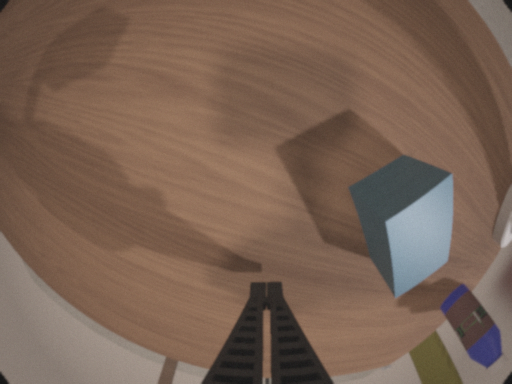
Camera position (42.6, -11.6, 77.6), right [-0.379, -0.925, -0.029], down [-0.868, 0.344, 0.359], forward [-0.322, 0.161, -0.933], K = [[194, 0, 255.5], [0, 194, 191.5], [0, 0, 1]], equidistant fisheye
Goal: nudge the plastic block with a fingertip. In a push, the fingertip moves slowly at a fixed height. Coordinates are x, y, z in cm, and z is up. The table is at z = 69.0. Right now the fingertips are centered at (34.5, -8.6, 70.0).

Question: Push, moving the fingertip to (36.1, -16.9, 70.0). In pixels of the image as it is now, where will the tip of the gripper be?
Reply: (398, 213)

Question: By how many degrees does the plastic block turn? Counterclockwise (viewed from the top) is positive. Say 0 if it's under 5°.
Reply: -25
